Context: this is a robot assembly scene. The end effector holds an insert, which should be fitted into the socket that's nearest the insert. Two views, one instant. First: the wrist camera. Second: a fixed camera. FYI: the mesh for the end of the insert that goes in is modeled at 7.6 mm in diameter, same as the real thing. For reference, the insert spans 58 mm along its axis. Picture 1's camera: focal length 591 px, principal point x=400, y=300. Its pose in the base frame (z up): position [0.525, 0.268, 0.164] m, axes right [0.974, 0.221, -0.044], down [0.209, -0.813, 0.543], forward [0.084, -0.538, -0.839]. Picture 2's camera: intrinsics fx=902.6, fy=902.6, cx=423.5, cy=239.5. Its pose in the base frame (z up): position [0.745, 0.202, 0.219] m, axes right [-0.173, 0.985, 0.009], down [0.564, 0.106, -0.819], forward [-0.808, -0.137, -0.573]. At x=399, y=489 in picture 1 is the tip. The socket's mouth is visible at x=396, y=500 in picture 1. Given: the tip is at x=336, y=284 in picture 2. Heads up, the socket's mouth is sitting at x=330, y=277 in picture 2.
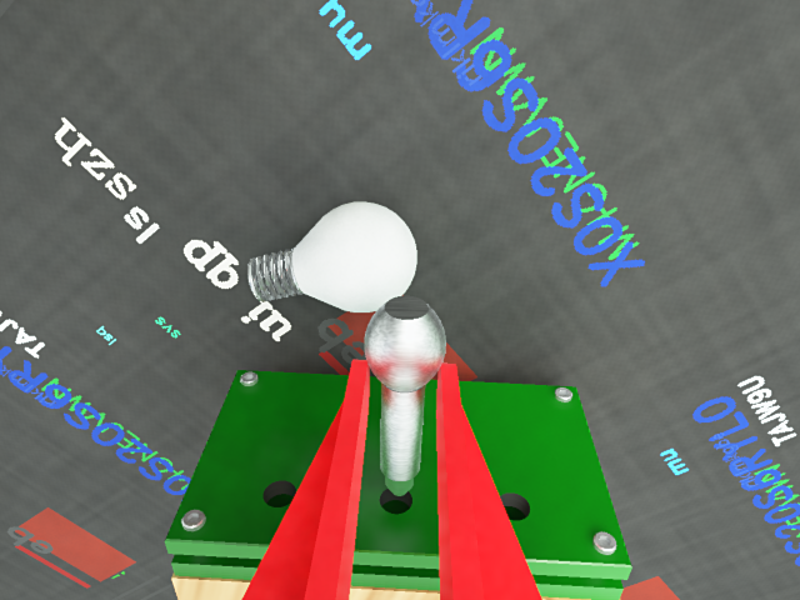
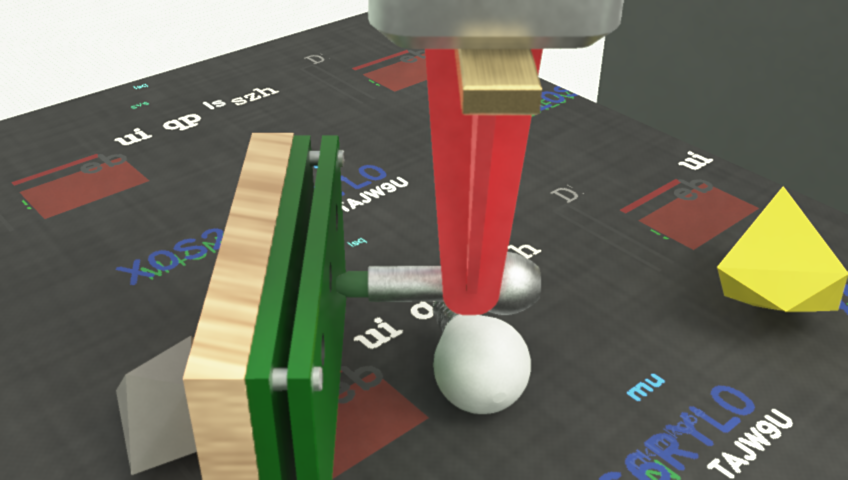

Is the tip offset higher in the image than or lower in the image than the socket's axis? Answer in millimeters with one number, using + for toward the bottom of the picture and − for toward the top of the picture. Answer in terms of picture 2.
+2.1

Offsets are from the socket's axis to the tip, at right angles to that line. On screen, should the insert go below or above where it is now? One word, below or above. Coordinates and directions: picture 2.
above

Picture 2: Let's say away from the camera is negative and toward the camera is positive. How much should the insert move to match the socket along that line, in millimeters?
+0.8 mm

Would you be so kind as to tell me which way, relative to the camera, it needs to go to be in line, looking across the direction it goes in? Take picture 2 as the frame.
Toward the camera
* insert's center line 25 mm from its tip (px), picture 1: x=401, y=420
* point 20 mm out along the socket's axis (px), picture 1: x=398, y=446
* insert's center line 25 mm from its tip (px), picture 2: x=424, y=283
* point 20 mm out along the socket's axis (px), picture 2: x=400, y=276
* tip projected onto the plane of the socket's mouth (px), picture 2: x=330, y=284
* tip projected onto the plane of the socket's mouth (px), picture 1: x=399, y=493
